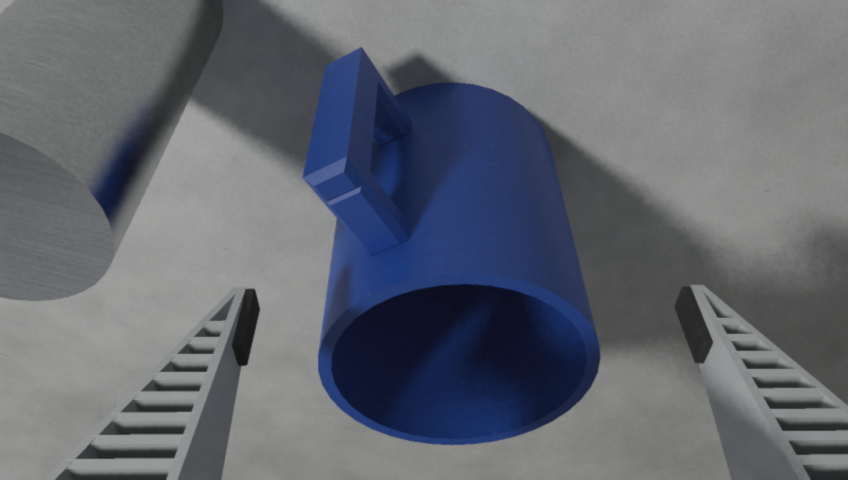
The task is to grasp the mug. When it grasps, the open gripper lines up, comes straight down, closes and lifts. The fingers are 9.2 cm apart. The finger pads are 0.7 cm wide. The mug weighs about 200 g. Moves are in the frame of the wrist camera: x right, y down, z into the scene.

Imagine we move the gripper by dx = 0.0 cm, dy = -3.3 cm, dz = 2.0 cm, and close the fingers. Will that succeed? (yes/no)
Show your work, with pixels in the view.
Open fingertips: (279, 158) and (649, 157)
Their height above the table: 5.6 cm
Way in: clear.
The fingers overlap it by 1.8 cm from their tips.
Width at the pads: 1.2 cm
Once gripped, the pads press on it about 5° from head-on.
Weight: about 200 g
Center of mass: (442, 232), 4.9 cm horizontally from the middle of where it's gripped
The pads can hold that.
Answer: yes
